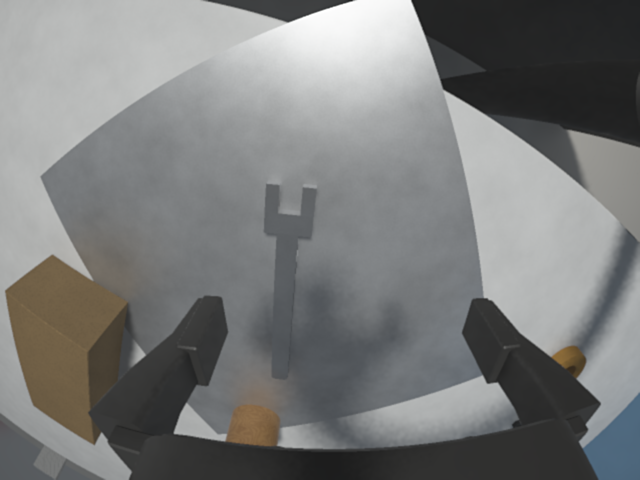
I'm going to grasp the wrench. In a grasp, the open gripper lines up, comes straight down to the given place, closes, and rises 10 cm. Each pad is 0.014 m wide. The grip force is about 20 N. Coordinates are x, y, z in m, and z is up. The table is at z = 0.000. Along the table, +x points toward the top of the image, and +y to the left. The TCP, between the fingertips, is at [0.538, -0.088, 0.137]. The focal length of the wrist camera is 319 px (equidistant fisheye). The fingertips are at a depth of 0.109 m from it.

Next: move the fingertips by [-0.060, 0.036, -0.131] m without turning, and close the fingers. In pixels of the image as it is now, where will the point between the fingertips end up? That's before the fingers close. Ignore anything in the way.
[290, 277]

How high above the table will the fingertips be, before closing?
0.006 m

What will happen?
It's held firmly, and lifts cleanly.
